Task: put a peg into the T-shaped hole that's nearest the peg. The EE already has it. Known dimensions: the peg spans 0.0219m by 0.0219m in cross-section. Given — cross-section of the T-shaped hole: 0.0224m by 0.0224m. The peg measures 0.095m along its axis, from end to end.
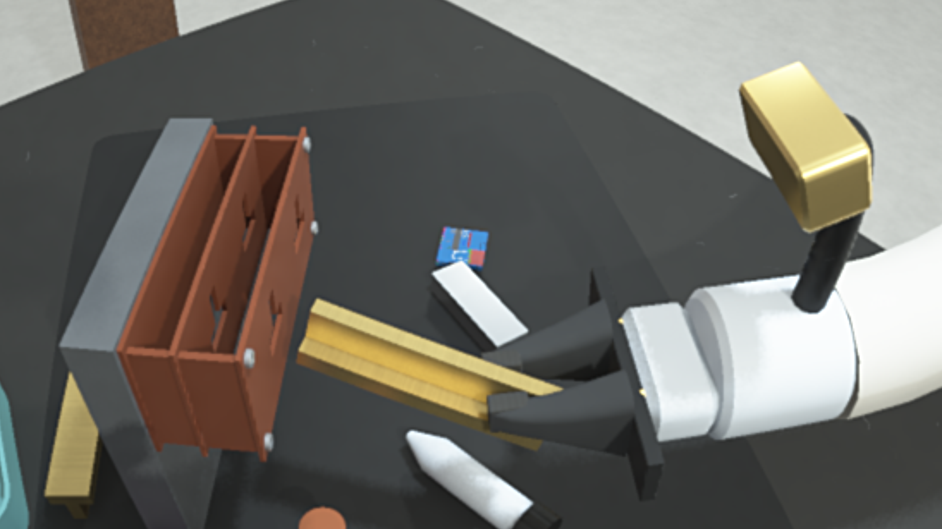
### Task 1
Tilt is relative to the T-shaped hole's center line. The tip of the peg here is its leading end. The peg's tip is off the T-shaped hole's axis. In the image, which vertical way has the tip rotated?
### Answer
Up
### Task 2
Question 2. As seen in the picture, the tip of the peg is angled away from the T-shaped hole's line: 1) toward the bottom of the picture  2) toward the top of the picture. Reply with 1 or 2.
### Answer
2
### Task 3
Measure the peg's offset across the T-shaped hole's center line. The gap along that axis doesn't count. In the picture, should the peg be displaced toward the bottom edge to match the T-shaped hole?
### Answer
No
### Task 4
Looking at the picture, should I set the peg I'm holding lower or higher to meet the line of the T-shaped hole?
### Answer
higher
